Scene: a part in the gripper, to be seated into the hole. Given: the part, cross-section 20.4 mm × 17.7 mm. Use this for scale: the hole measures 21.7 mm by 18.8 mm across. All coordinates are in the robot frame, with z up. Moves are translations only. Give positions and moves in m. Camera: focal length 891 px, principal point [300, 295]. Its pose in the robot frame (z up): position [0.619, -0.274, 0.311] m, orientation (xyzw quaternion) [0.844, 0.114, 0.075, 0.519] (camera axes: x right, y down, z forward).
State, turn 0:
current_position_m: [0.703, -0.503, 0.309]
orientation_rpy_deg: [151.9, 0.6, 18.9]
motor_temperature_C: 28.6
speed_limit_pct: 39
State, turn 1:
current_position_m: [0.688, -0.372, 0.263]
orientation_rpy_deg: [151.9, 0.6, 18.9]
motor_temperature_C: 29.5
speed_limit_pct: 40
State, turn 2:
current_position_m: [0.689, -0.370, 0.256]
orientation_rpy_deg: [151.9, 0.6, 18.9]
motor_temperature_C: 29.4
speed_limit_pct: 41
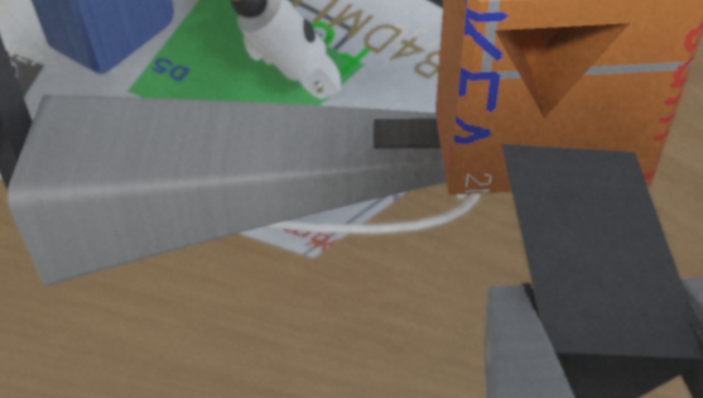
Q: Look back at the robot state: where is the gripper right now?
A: [0.689, -0.370, 0.256]
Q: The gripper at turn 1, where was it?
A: [0.688, -0.372, 0.263]
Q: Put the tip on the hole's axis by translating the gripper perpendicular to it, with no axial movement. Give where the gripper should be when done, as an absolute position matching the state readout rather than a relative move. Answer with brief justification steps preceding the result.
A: Now at [0.689, -0.370, 0.256]
Move by [0.002, 0.005, -0.001]
x: 0.689 + 0.002 = 0.691
y: -0.370 + 0.005 = -0.365
z: 0.256 - 0.001 = 0.255
So: [0.691, -0.365, 0.255]
